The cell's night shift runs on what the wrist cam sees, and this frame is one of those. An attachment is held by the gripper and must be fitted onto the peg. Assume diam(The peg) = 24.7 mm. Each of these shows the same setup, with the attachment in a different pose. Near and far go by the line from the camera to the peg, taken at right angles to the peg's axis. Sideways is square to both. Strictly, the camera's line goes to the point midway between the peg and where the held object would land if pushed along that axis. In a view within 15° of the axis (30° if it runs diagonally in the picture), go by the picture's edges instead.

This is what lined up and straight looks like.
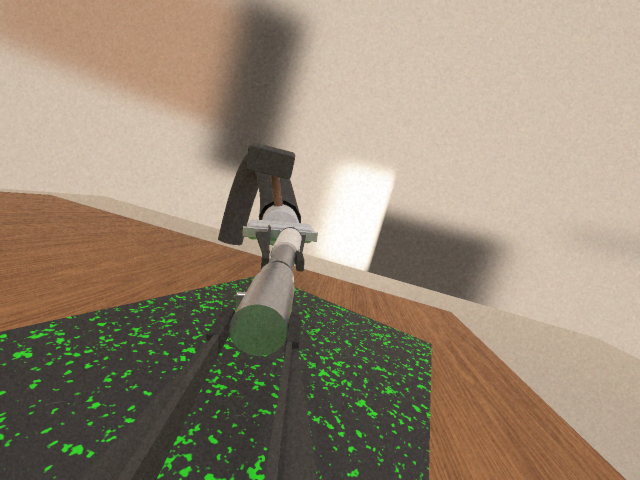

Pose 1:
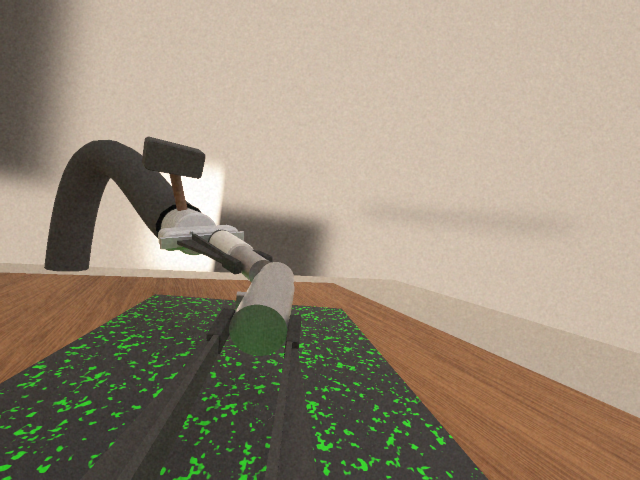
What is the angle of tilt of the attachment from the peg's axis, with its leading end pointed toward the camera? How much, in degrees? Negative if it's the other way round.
-25.7
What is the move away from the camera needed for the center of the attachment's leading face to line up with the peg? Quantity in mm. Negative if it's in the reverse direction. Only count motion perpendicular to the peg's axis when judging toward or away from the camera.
-4.1
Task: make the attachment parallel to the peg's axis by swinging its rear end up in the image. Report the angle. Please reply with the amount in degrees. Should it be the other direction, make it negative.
23.1
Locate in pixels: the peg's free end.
(261, 272)
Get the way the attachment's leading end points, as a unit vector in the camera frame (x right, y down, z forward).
[-0.02, -0.25, 0.97]

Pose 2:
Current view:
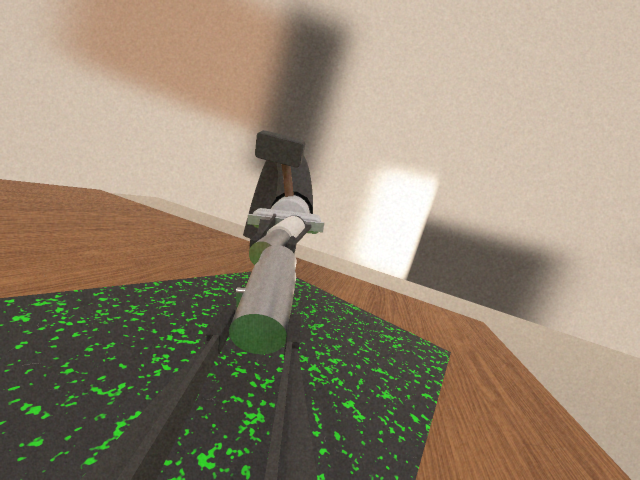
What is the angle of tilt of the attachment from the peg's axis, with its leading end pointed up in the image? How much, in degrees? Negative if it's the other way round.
15.8
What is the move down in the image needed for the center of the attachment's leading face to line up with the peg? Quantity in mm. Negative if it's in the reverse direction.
-2.9
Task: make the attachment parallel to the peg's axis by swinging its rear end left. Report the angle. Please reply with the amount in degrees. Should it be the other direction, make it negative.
5.5
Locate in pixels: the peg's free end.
(262, 255)
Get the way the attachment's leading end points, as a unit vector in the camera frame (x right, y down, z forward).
[0.02, -0.49, 0.87]

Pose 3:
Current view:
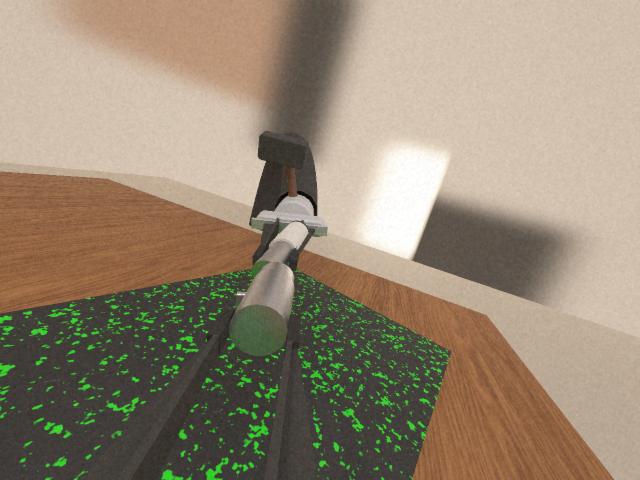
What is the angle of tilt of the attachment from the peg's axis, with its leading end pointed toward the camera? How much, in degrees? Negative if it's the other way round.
-8.4
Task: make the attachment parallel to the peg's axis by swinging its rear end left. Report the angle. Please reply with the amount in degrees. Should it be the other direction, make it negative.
5.7
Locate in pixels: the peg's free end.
(264, 273)
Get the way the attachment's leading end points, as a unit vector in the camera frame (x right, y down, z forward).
[-0.02, -0.25, 0.97]

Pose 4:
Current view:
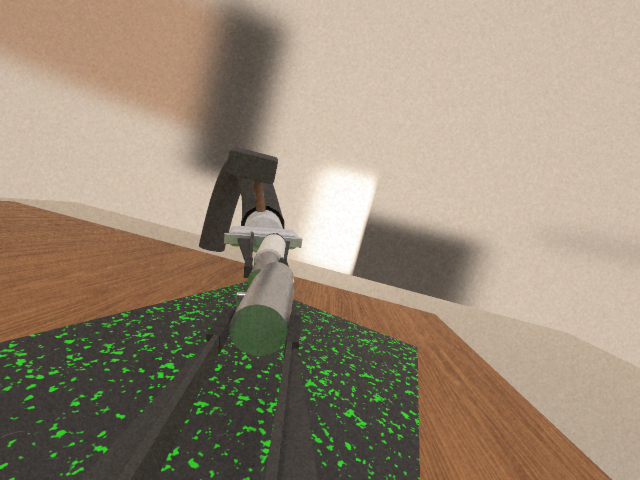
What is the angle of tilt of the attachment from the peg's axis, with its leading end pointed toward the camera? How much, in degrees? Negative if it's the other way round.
1.9
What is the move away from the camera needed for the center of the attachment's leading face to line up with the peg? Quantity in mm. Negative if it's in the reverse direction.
7.4
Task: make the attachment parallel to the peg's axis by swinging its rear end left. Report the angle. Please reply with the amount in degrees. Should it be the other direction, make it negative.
-3.1
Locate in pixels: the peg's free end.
(261, 282)
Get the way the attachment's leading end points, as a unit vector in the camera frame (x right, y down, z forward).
[-0.02, -0.25, 0.97]

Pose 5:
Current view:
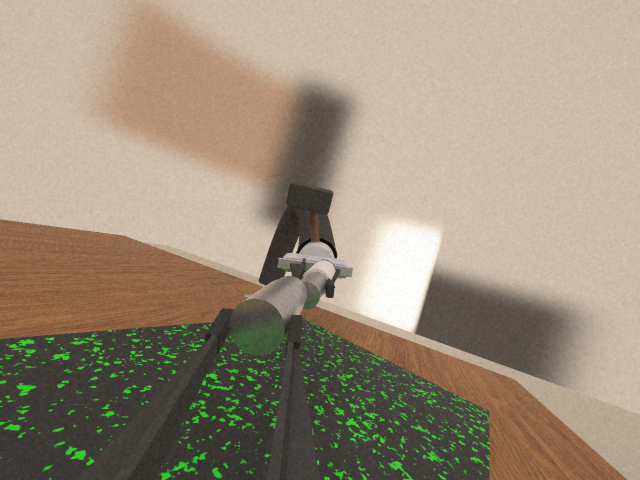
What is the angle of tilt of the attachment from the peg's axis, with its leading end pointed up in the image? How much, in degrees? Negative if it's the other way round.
0.5
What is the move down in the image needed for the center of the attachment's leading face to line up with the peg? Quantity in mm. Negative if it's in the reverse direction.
2.3
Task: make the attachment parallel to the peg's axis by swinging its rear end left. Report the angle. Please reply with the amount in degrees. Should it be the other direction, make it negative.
-0.1
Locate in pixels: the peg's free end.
(305, 295)
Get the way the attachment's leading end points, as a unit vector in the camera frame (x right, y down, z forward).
[0.14, -0.06, 0.99]

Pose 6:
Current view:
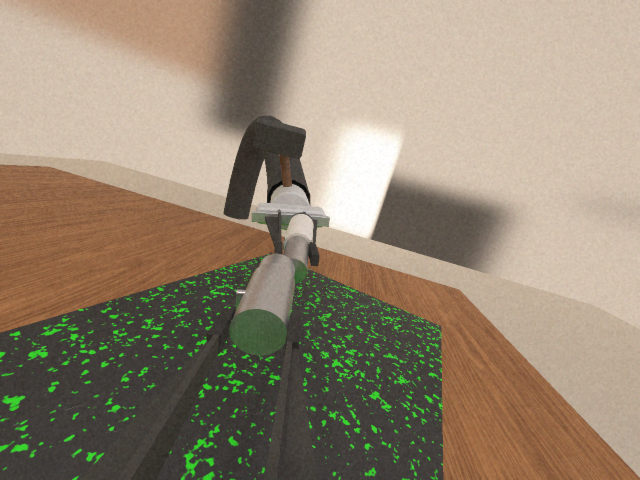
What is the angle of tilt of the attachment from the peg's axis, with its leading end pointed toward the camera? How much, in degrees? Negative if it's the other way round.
0.0
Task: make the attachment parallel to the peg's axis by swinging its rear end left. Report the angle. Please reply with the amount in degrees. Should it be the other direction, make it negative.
0.0
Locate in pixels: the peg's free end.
(292, 271)
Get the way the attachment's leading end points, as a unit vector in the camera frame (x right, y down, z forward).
[-0.01, -0.37, 0.93]

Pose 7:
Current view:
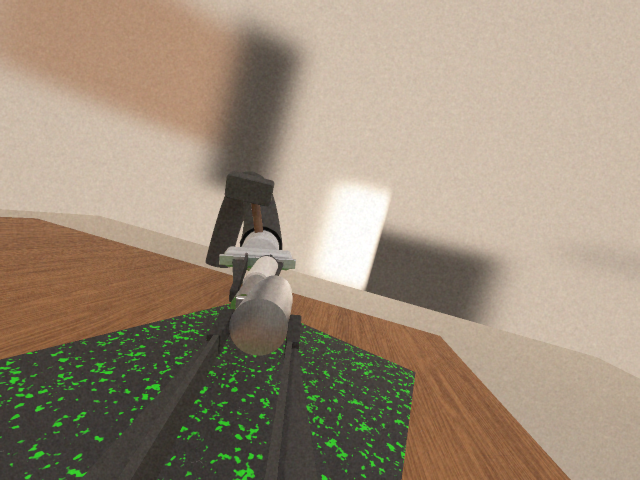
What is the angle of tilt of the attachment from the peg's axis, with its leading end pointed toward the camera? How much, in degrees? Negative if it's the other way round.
-6.9
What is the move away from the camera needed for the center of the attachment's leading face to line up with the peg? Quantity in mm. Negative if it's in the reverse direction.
25.4
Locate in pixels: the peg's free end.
(244, 306)
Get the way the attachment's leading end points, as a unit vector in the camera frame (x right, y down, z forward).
[-0.05, -0.06, 1.00]
